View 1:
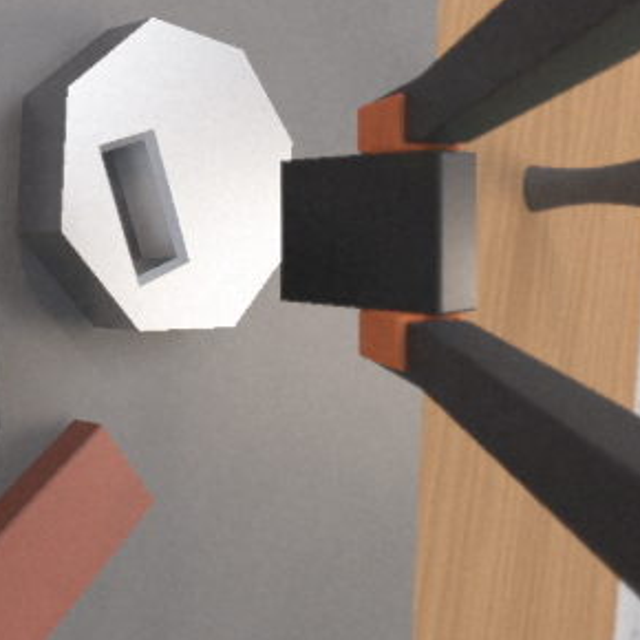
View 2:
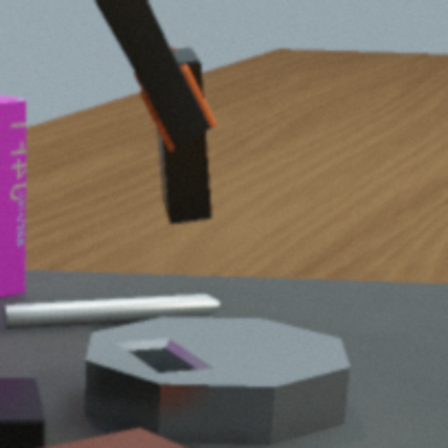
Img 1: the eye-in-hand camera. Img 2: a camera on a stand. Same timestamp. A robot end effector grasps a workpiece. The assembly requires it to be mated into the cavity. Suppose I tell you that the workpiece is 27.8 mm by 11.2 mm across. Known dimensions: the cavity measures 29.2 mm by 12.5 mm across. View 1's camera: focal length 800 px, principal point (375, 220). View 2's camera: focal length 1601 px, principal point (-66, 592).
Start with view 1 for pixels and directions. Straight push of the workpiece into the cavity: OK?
Not yet. Tilt the workpiece's back end 7° away from the viewer, pivoting on its leading end. Roll it 18° anticlockwise, as seen from its back end. Shift the workpiece 0.64 cm toward the top of the picture and 0.36 cm toward the viewer. Then guide it straight in.
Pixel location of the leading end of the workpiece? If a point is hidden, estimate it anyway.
(298, 230)
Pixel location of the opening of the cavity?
(146, 207)
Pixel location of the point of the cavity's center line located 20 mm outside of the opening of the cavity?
(208, 203)
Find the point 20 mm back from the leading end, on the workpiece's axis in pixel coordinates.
(371, 231)
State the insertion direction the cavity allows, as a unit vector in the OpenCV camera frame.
[-0.83, 0.03, 0.56]
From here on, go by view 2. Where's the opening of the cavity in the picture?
(164, 355)
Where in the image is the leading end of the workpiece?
(186, 211)
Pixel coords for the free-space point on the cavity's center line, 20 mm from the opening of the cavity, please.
(167, 285)
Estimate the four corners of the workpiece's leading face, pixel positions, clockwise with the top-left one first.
(165, 203), (201, 198), (209, 219), (171, 224)
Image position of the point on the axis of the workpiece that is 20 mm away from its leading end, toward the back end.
(181, 135)
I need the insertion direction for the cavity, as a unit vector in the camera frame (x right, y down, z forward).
[0.01, 0.91, 0.40]
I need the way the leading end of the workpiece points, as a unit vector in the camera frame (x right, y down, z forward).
[0.14, 0.90, 0.42]
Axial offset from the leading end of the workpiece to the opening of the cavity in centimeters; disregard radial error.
4.15 cm
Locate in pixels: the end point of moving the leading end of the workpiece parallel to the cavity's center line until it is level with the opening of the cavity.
(179, 361)
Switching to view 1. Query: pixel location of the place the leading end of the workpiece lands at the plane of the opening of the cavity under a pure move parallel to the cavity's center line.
(160, 234)
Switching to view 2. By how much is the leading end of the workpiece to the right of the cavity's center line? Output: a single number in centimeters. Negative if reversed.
0.43
